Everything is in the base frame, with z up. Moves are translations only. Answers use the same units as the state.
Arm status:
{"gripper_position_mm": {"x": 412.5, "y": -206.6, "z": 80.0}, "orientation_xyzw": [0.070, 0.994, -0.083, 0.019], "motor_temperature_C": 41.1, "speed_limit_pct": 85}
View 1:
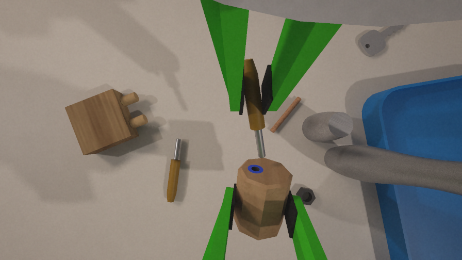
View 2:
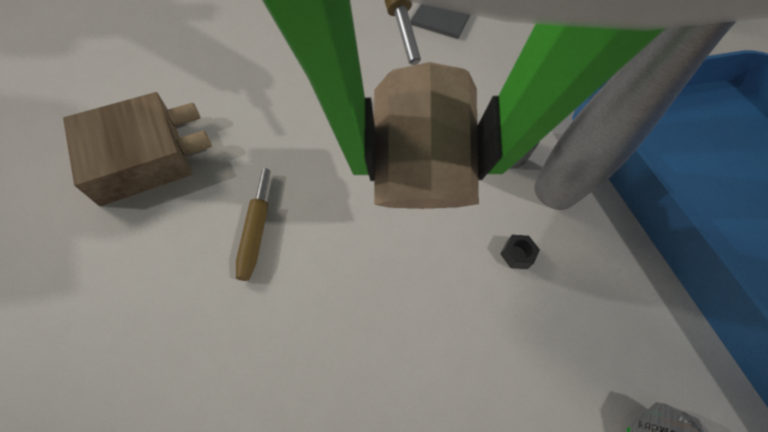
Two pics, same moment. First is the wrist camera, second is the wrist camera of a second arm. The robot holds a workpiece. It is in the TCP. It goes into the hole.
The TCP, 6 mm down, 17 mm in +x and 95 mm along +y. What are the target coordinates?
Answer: {"x": 429.5, "y": -111.6, "z": 74.0}
